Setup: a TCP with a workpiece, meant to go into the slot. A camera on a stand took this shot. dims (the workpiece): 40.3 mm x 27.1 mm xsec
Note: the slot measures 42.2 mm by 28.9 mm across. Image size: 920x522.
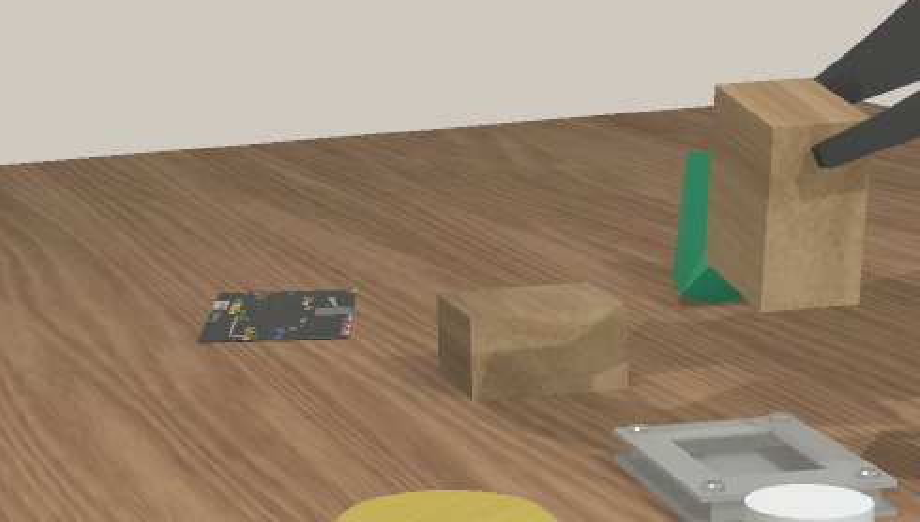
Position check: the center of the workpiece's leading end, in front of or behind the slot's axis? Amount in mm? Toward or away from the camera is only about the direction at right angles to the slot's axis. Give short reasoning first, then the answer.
Bottom at (779, 282), slot at (745, 450)
Gap along the axis ≈ 43.4 mm
Pushed straight in, it lands at (779, 436)
Its miss has a component of 14.4 px away from the viewer
Scale that way ≈ 0.95 px/mm
Offset = 14.4 / 0.95 = 15.2 mm
=> Behind, 15.2 mm

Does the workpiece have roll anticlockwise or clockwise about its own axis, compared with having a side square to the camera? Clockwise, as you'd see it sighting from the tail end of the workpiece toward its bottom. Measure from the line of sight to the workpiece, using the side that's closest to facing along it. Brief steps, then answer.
Across its bottom, its midline runs from (731, 286) to (827, 278)
Square to the camera, that would run from (728, 278) to (831, 285)
So it's rolled about 24° anticlockwise
=> Anticlockwise

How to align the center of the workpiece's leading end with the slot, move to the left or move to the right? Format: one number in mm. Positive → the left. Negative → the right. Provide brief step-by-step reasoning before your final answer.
Bottom at (779, 282), slot at (745, 450)
Gap along the axis ≈ 43.4 mm
Pushed straight in, it lands at (779, 436)
Its miss has a component of 34.0 px to the right
Scale that way ≈ 3.8 px/mm
Offset = 34.0 / 3.8 = 8.9 mm
=> 8.9

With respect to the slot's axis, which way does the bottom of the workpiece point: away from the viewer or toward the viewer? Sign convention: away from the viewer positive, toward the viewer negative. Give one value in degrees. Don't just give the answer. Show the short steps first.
If it were straight, the workpiece would be seen about 79° from end-on
It's seen about 69° from end-on
Its tail end leans 79 - 69 = 10° toward the viewer, so its bottom points away from the viewer
=> 10

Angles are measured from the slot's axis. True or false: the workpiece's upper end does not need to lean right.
true

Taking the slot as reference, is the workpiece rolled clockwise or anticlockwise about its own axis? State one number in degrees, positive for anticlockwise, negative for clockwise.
1

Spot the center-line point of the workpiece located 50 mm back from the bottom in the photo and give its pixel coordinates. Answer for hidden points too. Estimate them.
(792, 104)

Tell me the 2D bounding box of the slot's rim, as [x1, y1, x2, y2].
[667, 427, 828, 475]

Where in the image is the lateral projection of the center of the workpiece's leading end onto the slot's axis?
(745, 293)

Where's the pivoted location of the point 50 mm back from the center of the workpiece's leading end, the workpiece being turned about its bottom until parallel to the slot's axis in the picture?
(780, 98)

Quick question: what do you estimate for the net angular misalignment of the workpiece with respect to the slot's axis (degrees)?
10°
